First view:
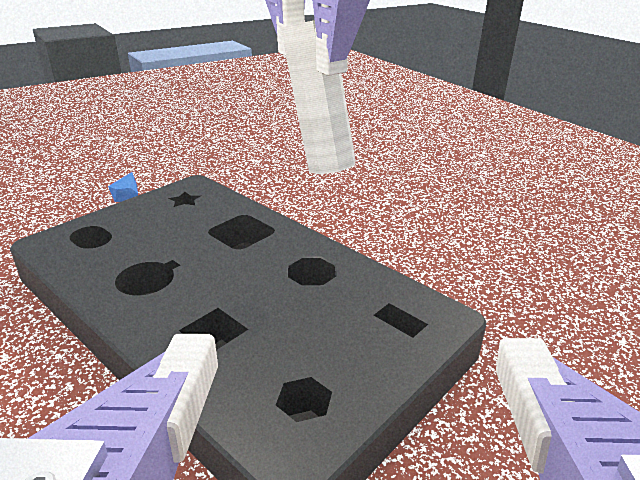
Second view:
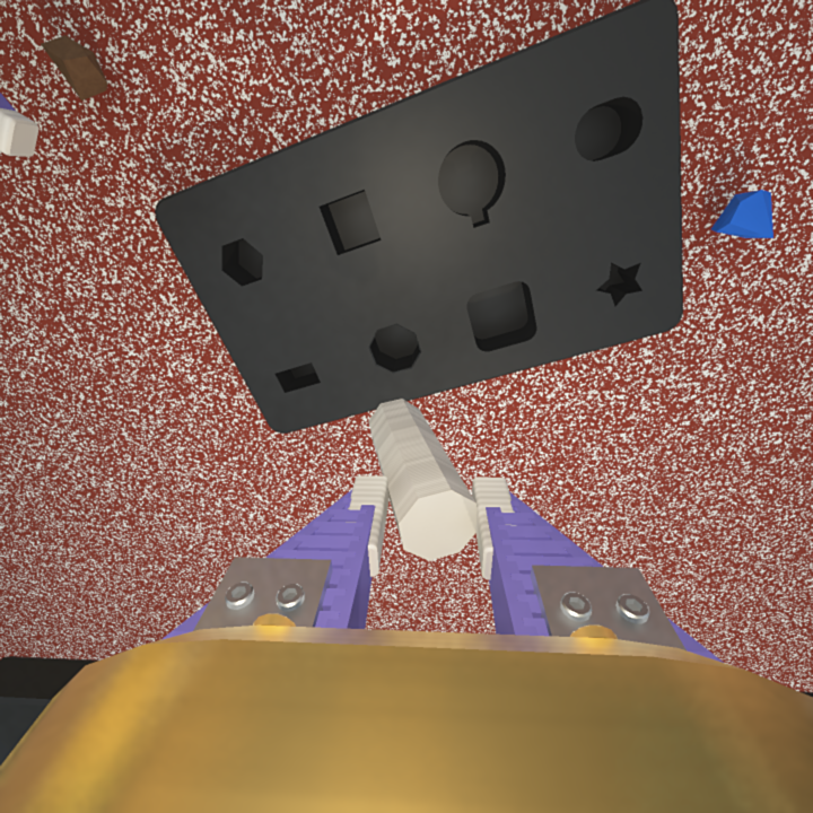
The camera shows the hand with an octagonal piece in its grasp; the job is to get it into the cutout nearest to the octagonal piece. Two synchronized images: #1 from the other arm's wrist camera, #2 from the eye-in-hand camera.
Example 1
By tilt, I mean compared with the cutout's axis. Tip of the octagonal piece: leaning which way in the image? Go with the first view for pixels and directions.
Right
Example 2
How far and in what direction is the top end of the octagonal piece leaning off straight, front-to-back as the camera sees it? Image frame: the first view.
10° away from the camera
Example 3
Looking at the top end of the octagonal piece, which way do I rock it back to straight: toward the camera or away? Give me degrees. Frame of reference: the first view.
Toward the camera, 10°
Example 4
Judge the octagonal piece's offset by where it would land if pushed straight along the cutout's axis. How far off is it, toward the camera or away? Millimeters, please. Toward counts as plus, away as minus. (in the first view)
-8.1 mm
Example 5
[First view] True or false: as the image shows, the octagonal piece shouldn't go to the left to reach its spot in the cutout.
False
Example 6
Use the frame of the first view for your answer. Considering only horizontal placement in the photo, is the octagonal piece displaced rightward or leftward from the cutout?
It's displaced rightward.
